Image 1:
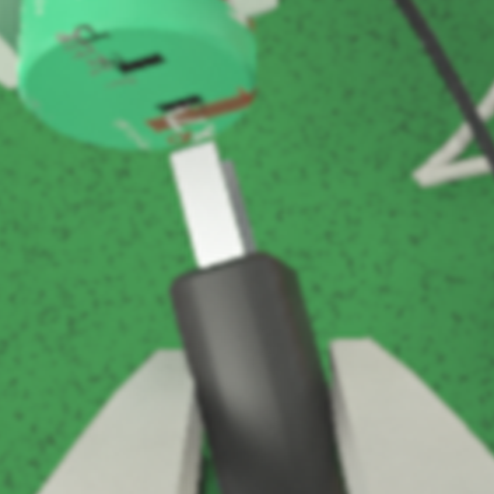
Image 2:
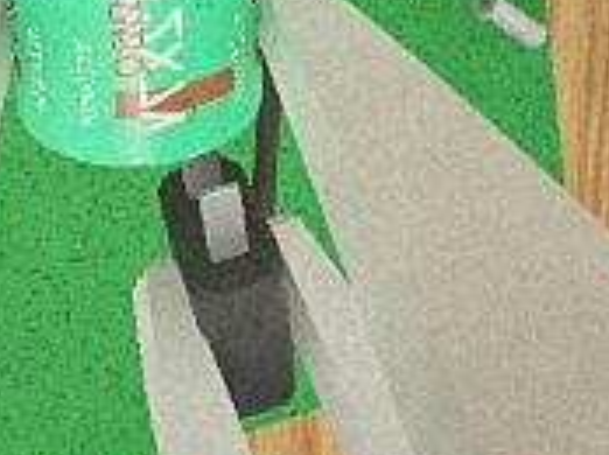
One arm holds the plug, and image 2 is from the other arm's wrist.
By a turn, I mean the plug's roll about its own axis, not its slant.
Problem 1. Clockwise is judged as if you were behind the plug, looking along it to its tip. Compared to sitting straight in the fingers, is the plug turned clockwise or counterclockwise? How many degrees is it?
counterclockwise, 10 degrees

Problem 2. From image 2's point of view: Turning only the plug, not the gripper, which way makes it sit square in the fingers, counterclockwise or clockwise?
counterclockwise

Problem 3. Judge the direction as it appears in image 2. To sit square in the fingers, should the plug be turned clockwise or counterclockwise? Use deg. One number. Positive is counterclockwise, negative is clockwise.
10

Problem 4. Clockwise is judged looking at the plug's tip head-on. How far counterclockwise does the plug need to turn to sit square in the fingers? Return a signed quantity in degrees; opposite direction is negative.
10
